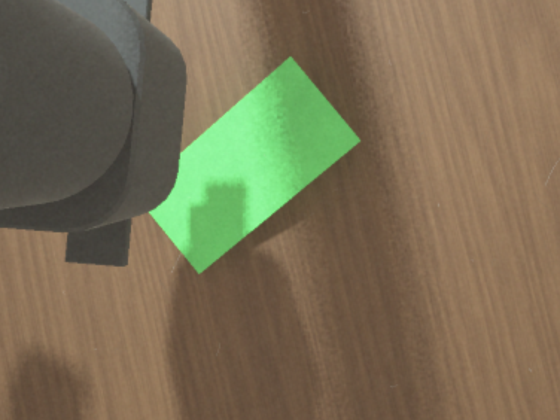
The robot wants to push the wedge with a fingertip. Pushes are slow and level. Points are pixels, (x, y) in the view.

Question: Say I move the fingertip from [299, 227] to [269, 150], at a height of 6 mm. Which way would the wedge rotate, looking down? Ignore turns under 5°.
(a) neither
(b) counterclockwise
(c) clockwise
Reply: a
